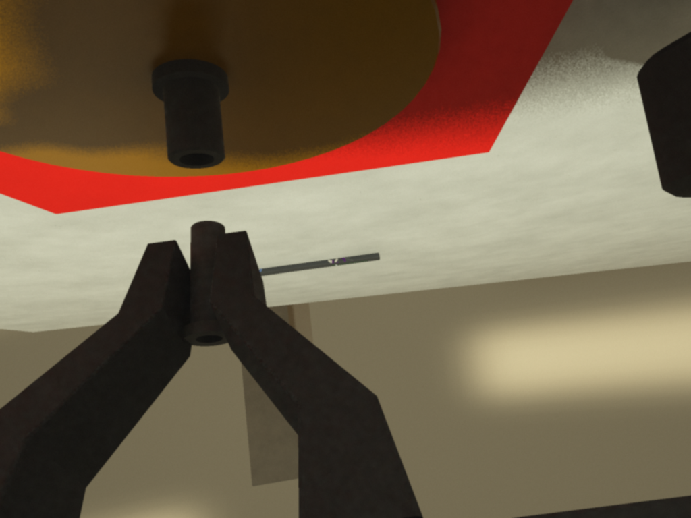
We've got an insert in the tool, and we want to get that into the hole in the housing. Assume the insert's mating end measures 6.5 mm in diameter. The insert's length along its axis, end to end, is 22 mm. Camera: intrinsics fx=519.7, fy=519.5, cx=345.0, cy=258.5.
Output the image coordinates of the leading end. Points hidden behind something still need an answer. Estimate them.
[208, 228]

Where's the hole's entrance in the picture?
[197, 159]

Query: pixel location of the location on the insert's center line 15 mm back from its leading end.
[208, 301]

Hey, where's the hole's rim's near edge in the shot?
[196, 153]

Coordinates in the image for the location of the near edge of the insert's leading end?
[207, 220]

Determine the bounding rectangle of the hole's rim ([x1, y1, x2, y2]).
[179, 153, 214, 165]

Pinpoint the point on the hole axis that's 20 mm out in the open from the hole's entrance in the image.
[205, 258]

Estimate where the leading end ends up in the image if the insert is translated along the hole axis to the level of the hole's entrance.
[202, 159]

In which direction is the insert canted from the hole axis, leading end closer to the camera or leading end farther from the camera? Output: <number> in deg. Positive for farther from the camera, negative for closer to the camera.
15.1

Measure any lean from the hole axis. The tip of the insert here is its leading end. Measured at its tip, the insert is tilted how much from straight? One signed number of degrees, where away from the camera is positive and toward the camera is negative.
+15.1°

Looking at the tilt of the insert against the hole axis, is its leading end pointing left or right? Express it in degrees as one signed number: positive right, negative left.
3.5

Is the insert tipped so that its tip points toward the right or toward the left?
Its tip points toward the right.

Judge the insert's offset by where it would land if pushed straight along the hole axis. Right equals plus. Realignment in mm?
-1.0 mm

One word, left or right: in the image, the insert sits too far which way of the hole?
right
